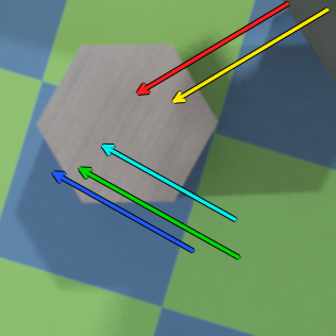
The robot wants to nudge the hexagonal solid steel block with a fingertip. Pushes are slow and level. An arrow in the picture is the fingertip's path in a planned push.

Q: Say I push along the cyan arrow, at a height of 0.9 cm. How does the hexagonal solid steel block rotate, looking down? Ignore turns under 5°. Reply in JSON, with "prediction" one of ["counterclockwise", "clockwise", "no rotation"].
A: {"prediction": "clockwise"}
